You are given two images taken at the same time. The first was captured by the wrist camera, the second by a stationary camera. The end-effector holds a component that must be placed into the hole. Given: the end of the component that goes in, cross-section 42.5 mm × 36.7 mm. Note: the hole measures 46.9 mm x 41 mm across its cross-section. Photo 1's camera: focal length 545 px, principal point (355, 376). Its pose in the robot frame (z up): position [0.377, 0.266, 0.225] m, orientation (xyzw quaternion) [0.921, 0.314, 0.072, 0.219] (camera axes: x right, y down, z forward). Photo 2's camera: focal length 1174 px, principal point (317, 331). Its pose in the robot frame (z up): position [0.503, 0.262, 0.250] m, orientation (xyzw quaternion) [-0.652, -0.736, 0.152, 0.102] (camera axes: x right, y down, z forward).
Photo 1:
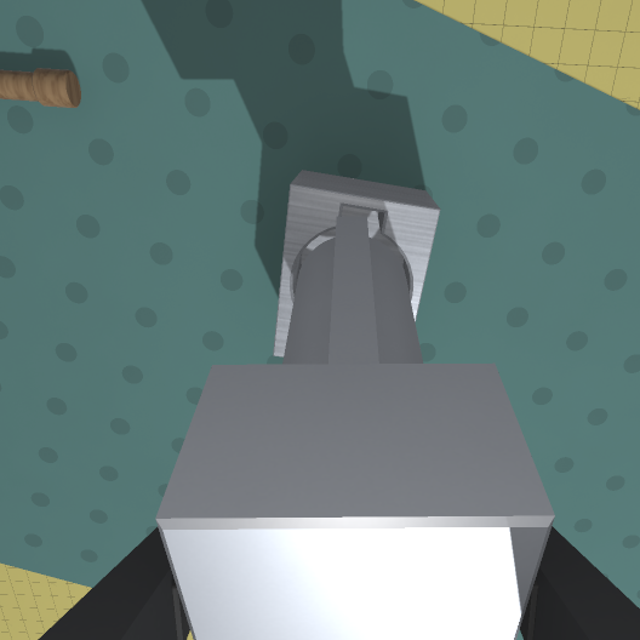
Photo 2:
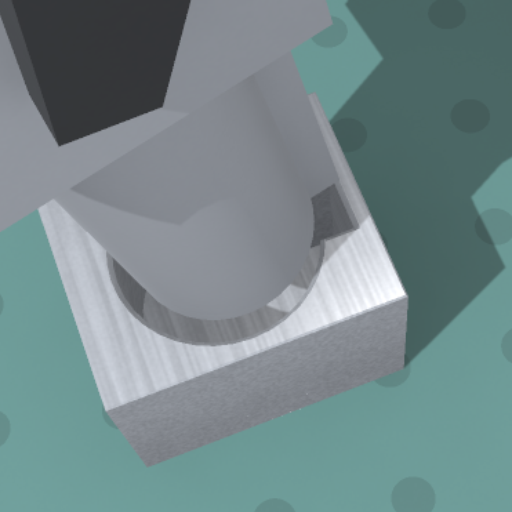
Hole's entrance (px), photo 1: (351, 287)
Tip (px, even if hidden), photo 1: (352, 285)
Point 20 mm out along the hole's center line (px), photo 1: (350, 306)
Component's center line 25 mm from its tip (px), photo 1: (352, 322)
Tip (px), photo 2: (221, 230)
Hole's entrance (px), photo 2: (215, 242)
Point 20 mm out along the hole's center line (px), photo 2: (200, 195)
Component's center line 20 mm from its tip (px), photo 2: (193, 190)
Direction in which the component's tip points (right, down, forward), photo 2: [0.17, 0.27, 0.95]
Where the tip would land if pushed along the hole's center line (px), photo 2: (223, 239)
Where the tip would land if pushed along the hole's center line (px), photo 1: (352, 282)

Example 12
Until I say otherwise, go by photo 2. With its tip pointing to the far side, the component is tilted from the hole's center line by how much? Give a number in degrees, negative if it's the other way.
2.8

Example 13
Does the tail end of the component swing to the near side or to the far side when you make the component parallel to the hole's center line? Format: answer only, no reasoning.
Far side

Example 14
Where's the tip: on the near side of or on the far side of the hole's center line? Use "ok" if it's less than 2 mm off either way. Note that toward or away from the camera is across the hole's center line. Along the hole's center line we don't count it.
ok

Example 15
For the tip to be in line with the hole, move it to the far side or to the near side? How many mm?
0.2 mm to the near side

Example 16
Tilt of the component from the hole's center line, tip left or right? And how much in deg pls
8.0° right

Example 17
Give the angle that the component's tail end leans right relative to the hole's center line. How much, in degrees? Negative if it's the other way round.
-8.0

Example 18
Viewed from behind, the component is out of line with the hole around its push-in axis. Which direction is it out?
Counterclockwise

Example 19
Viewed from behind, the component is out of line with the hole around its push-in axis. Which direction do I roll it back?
Clockwise

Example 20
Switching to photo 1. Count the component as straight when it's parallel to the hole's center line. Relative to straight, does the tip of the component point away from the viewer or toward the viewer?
toward

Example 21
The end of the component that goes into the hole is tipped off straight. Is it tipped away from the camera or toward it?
toward
